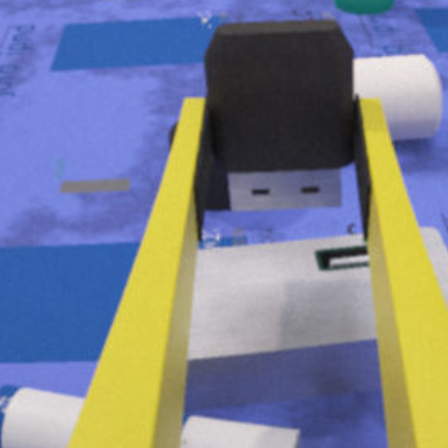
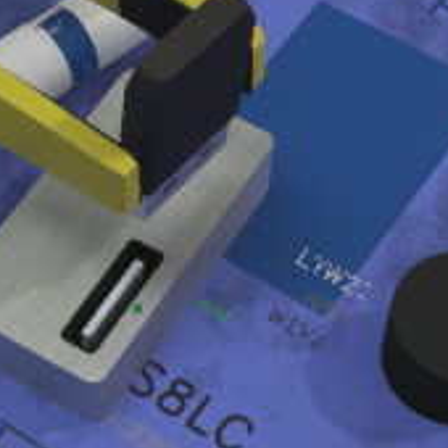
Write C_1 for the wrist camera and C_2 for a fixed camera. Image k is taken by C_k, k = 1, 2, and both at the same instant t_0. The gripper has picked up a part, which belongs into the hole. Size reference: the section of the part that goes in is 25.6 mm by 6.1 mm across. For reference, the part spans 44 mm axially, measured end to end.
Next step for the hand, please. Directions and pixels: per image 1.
Tilt the part's top 2.5° to the right and 3.1° nearer to the camera, pivoting on its lower end. Roll it 8.2° anticlockwise, as seen from its top. Shift the part 20.9 mm to the right and 3.2 mm further from the camera. Then push it straight in.
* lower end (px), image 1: [286, 202]
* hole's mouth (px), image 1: [371, 255]
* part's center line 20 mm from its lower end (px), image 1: [282, 127]
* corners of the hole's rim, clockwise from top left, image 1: [318, 252], [417, 241], [424, 257], [323, 268]
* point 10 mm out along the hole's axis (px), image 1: [373, 223]
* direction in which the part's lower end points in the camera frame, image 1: [0.03, 0.89, 0.46]
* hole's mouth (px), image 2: [112, 295]
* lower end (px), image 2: [173, 174]
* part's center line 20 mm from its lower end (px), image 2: [182, 114]
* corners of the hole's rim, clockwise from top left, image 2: [133, 243], [159, 256], [91, 349], [64, 335]
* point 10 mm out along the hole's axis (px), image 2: [112, 269]
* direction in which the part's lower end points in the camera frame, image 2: [-0.04, 0.54, 0.84]
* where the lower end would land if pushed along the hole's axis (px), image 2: [172, 224]
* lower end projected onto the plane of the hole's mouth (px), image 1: [286, 260]
